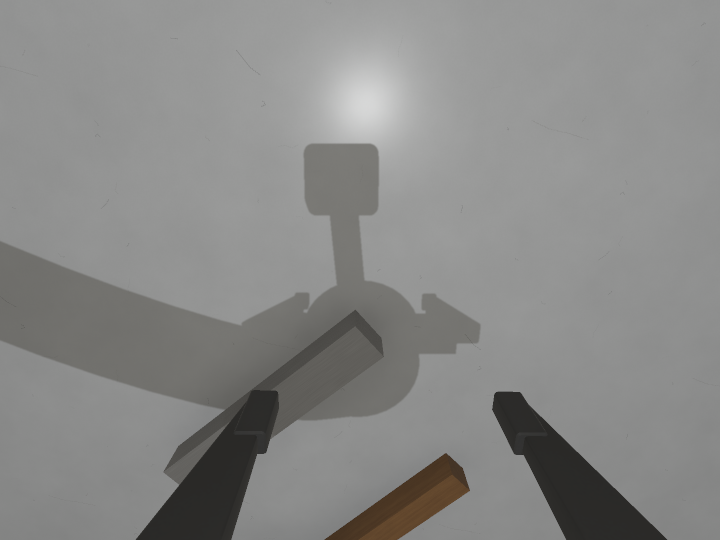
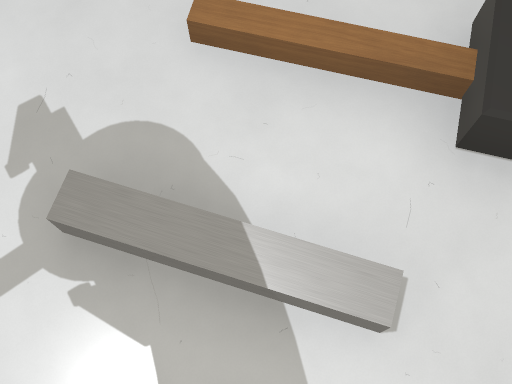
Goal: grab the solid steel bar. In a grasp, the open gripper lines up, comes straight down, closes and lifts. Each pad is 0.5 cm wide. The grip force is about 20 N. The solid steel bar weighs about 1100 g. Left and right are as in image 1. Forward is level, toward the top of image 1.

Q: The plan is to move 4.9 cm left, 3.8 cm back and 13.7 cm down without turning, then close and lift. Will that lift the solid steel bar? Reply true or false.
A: false

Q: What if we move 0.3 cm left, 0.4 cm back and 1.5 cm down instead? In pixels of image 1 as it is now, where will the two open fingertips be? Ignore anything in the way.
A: (279, 384) and (469, 385)

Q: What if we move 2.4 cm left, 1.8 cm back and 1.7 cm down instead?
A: (224, 413) and (408, 414)
